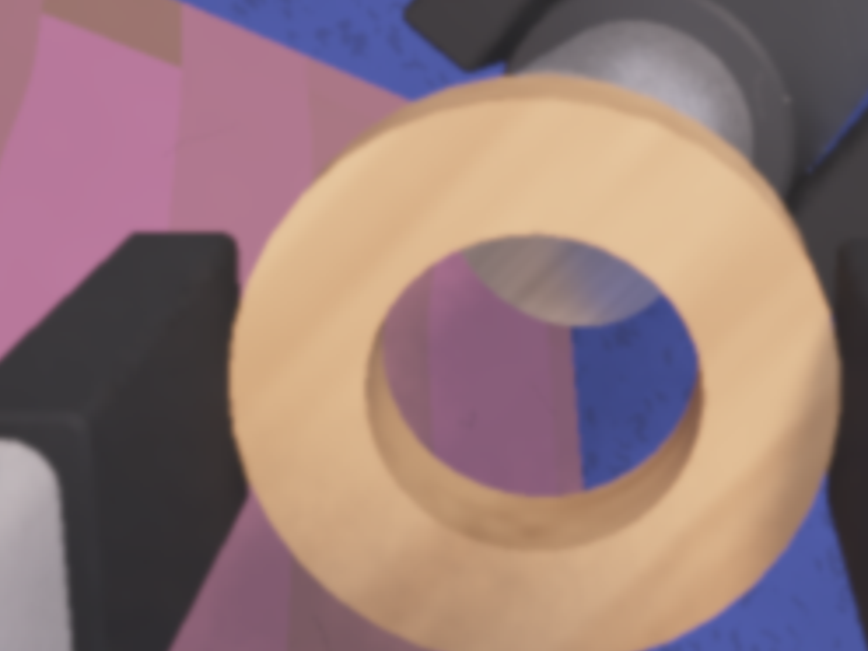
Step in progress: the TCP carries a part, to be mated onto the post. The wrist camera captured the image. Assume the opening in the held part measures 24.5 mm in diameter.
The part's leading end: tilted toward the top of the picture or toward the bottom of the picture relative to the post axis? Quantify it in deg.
3° down
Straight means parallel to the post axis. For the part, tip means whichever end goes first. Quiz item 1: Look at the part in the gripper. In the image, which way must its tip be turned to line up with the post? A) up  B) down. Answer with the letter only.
A
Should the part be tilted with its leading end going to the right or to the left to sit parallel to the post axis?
Right
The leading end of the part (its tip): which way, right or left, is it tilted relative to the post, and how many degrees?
Left, 19°
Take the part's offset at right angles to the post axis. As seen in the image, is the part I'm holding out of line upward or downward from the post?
downward
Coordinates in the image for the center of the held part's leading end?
[540, 351]
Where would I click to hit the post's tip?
[563, 201]
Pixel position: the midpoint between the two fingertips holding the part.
[537, 372]
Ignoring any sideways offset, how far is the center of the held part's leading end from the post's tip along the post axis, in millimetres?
7.2 mm
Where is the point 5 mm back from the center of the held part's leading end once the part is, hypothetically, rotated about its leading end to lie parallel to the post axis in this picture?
[515, 378]
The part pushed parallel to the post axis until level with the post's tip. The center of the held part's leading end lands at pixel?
[573, 316]
